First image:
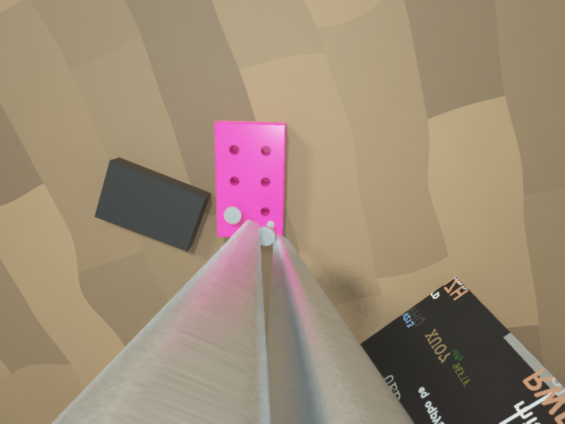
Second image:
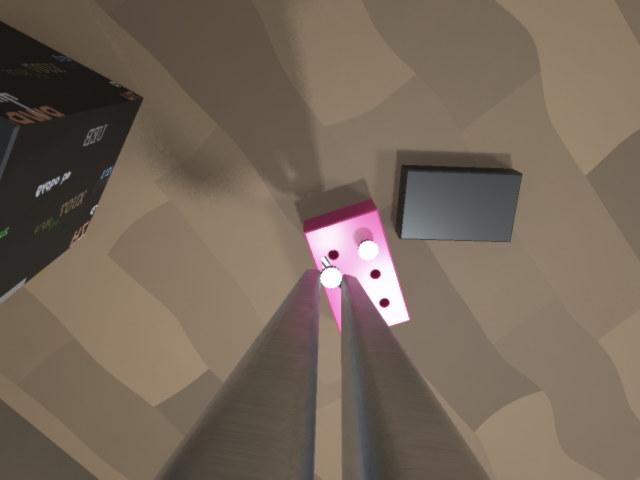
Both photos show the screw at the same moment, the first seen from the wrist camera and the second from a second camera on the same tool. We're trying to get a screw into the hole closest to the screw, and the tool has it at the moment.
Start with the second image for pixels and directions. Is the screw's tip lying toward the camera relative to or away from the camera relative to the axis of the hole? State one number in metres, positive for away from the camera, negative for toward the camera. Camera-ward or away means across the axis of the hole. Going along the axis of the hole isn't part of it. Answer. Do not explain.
-0.002

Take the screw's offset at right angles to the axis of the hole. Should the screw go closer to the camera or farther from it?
Farther
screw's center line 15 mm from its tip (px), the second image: [331, 276]
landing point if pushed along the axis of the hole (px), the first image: [271, 218]
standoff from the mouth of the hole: 0.009 m
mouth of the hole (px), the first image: [265, 212]
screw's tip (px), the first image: [270, 224]
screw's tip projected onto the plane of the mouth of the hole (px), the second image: [324, 251]
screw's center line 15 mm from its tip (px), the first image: [265, 235]

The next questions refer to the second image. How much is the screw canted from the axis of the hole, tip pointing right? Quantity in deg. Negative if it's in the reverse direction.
-5
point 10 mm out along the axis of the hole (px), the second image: [335, 265]
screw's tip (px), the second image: [325, 259]
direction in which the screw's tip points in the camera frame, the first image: [0.10, -0.24, 0.97]
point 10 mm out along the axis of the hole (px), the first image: [263, 219]
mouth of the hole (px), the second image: [333, 254]
